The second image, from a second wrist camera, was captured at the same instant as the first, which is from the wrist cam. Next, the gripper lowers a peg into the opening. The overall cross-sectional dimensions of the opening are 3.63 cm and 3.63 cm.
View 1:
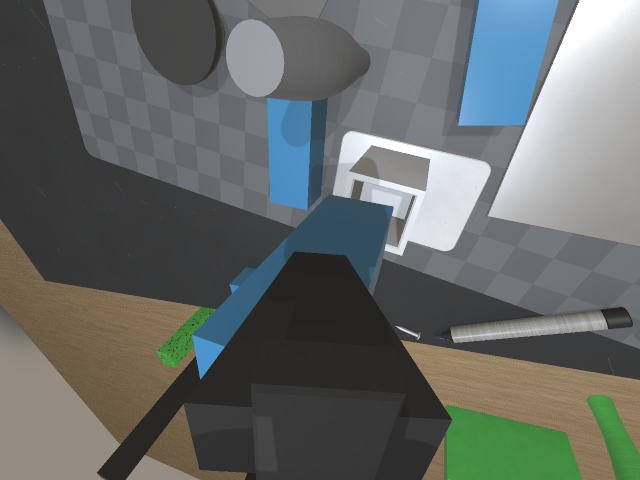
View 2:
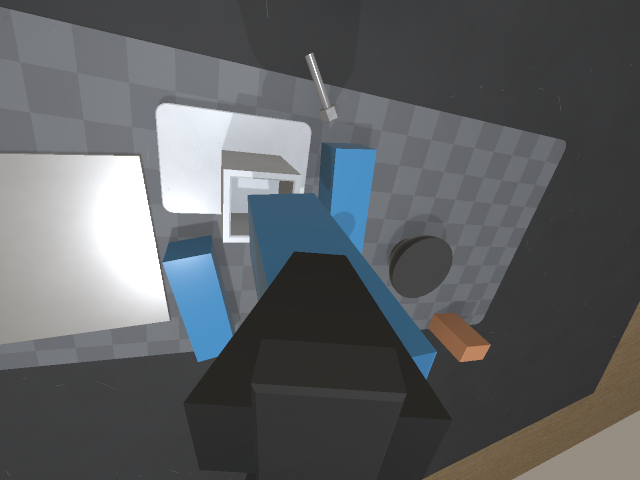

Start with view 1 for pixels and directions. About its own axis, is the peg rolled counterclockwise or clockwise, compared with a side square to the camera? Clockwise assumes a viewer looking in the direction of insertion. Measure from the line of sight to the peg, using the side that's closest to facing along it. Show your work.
Across its tip, its midline runs from [326, 223] to [387, 236]
Square to the camera, that would run from [328, 215] to [384, 244]
So it's rolled about 17° counterclockwise
=> Counterclockwise
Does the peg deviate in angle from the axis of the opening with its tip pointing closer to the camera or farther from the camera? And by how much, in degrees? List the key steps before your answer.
If it were straight, the peg would be seen about 31° from end-on
It's seen about 27° from end-on
Its back end leans 31 - 27 = 4° closer to the camera, so its tip points farther from the camera
=> Farther, 4°
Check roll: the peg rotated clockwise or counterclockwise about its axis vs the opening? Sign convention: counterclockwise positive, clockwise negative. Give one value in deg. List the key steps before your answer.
Across its tip, its midline runs from [326, 223] to [387, 236]
Matched to the opening, that would run from [326, 220] to [386, 239]
So it's rolled about 5° counterclockwise
=> 5
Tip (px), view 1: [355, 229]
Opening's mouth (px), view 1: [376, 215]
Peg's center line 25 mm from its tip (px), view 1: [344, 250]
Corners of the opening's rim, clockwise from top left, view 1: [354, 180], [415, 196], [397, 248], [343, 231]
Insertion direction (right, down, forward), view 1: [0.34, -0.49, 0.81]
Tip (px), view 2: [281, 224]
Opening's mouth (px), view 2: [262, 209]
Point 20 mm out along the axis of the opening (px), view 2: [267, 221]
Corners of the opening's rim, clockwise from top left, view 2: [231, 177], [293, 181], [288, 236], [230, 236]
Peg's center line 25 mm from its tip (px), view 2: [290, 246]
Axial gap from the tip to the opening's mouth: 24.0 mm
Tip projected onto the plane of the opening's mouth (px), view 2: [273, 209]
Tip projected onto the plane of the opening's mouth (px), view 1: [365, 212]
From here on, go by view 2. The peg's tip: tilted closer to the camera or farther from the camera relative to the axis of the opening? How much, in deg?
Closer, 3°
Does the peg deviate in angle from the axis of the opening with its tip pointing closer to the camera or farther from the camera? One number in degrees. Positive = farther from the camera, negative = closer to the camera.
-3
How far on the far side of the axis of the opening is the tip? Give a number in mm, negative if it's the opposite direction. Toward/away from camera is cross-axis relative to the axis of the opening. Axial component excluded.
3.4
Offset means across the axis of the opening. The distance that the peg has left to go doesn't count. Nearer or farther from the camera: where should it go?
nearer
